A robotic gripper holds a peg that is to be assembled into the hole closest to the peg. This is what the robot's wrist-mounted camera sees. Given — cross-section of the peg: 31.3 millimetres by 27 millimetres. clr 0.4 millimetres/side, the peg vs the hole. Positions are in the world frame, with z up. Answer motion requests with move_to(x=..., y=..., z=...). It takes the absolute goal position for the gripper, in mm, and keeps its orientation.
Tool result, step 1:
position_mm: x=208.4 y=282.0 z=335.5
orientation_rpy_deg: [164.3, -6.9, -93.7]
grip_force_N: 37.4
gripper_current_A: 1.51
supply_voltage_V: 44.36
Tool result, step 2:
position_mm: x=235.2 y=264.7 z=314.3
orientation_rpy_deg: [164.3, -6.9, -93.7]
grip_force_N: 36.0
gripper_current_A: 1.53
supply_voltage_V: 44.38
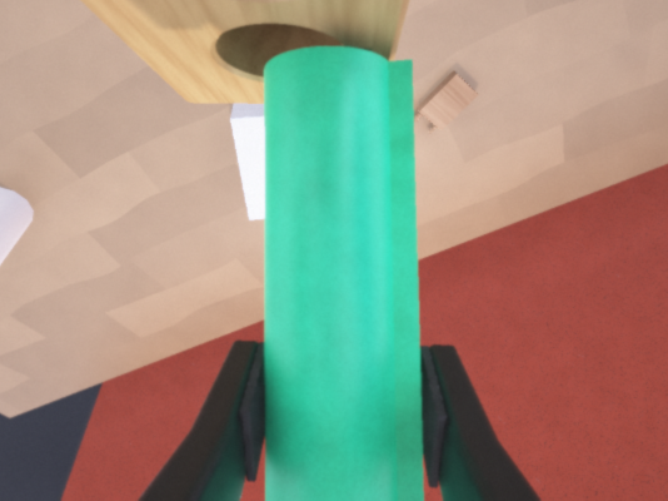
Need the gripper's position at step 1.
x=208.4 y=282.0 z=335.5
